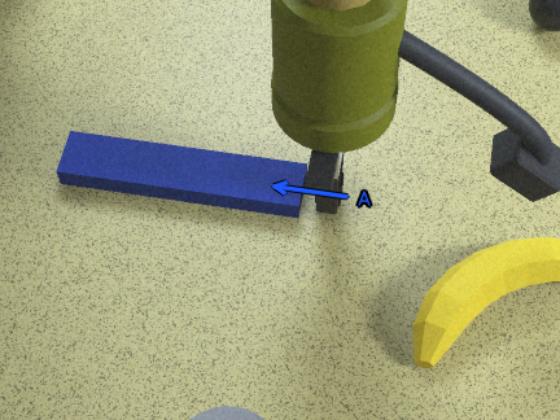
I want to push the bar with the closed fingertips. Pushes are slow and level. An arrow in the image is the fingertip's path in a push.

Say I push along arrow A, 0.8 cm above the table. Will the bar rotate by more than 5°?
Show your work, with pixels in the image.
The push goes from (346, 196) to (274, 186).
In the image, it goes mostly left.
The center of mass is at (182, 173).
The push's line passes through the center of mass.
Pushing left, through the center of mass, slides it with almost no turn.
Answer: No.
